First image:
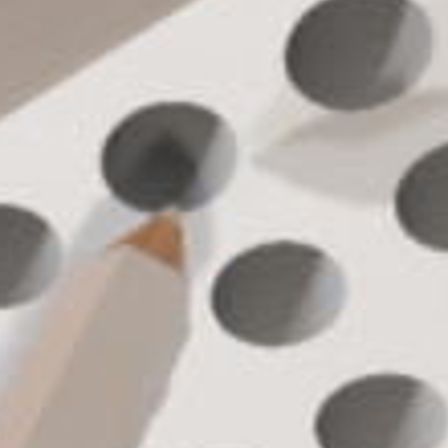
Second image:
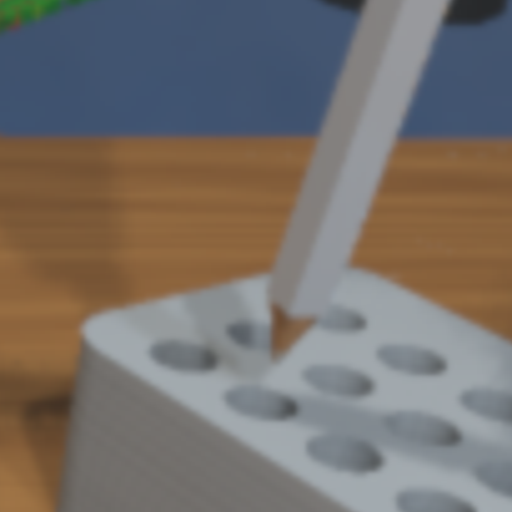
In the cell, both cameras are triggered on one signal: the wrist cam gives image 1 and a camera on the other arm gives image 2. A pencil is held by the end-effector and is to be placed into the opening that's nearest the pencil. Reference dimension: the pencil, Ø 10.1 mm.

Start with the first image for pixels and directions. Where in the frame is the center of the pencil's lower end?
(173,210)
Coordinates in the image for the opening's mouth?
(168,159)
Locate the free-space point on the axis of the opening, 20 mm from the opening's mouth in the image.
(192,290)
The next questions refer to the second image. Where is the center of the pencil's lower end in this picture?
(275,361)
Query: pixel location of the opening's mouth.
(260,402)
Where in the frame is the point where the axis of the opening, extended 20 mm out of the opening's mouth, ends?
(286,277)
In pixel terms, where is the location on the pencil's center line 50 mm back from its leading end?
(378,80)
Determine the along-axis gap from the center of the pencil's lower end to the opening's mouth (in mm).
7 mm
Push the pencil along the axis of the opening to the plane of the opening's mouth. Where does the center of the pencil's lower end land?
(266,403)
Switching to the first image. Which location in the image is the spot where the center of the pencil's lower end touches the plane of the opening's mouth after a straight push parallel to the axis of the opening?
(166,168)
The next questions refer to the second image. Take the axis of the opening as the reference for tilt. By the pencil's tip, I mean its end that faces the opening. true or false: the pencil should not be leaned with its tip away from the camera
true
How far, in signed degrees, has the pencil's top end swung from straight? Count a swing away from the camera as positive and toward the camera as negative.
-17.4°
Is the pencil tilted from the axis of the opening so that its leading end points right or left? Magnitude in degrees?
left, 6.3°
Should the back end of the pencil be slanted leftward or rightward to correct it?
It should be slanted leftward.
